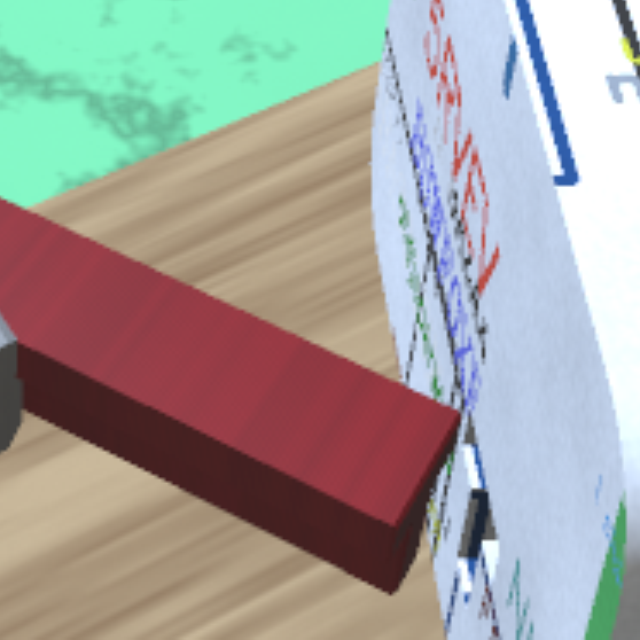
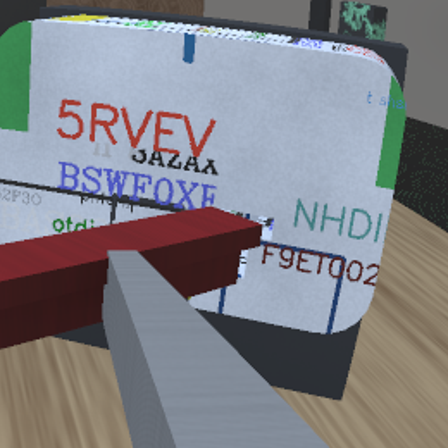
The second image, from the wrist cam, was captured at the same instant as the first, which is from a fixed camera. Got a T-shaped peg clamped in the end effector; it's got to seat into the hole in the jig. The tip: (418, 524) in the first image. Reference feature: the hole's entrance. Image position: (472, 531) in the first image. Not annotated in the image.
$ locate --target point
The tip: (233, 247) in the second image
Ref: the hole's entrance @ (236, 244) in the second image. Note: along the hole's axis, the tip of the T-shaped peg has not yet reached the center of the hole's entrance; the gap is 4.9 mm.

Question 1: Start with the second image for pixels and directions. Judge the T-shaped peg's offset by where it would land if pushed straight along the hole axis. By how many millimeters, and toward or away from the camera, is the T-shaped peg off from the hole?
0.9 mm toward the camera.
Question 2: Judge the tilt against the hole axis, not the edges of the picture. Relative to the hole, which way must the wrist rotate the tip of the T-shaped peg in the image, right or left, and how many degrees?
Left, 30 degrees
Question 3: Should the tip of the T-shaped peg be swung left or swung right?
It should be swung left.
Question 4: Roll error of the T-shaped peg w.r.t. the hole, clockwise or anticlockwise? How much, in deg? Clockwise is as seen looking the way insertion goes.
Anticlockwise, 1°
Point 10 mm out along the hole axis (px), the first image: (358, 531)
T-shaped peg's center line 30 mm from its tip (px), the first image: (118, 376)
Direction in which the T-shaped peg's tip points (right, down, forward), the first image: [0.87, 0.33, -0.38]
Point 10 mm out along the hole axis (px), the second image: (229, 259)
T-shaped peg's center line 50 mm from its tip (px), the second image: (42, 292)
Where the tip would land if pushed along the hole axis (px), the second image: (236, 240)
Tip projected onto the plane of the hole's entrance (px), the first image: (474, 523)
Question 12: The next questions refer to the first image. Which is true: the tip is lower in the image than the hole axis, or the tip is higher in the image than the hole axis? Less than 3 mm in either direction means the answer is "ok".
ok
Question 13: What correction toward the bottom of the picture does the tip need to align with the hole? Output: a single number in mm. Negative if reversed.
0.6
